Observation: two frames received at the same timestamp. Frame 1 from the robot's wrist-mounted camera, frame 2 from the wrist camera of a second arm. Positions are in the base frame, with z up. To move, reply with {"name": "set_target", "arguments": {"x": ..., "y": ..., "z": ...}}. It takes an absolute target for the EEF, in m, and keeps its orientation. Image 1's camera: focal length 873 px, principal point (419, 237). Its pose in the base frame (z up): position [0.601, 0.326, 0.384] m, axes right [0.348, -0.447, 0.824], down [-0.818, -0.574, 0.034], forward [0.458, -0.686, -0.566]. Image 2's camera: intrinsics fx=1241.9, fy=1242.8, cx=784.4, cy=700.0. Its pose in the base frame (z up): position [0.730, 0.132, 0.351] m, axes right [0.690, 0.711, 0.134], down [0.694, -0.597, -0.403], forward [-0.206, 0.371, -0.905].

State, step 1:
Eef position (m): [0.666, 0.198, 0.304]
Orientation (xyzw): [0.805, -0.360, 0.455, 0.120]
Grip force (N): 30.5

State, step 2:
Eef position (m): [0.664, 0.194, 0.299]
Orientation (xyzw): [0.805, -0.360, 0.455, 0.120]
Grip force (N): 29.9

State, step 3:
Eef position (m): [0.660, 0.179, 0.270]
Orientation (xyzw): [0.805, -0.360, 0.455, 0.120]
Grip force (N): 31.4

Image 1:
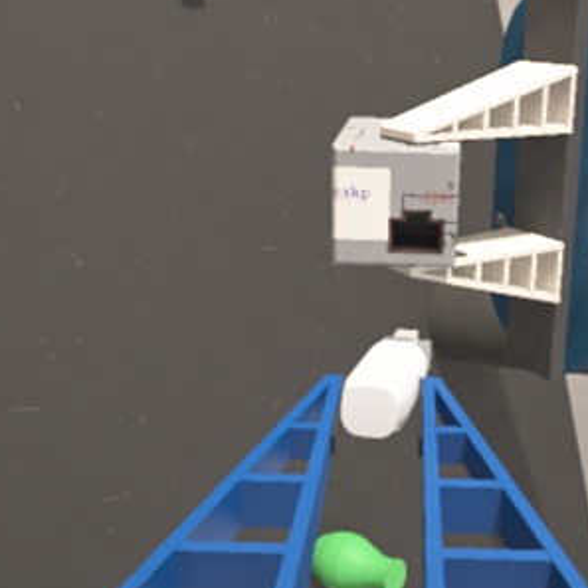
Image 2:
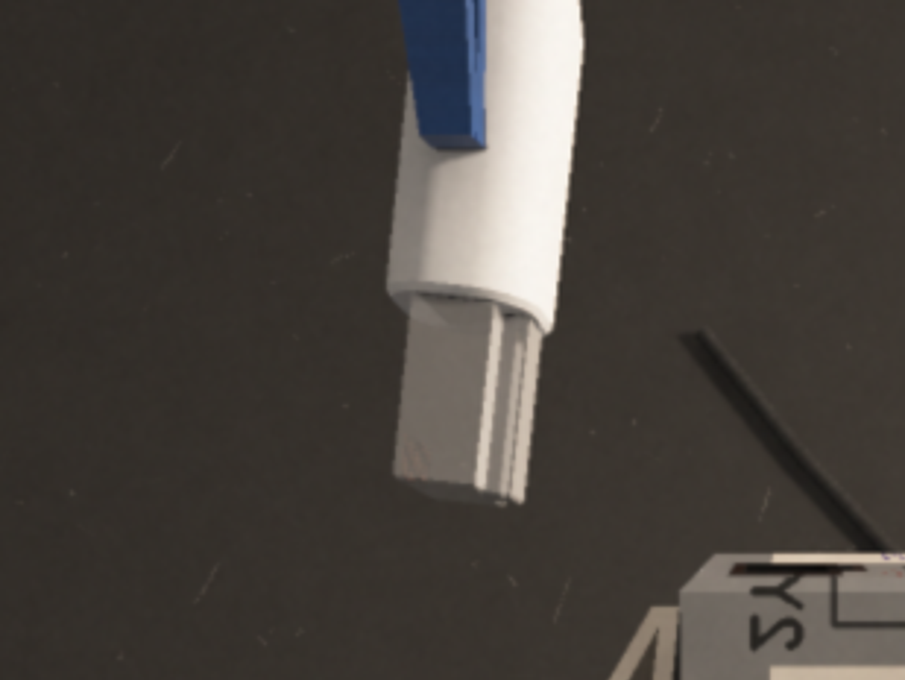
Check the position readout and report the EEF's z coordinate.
0.270 m

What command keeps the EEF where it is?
{"name": "set_target", "arguments": {"x": 0.660, "y": 0.179, "z": 0.270}}
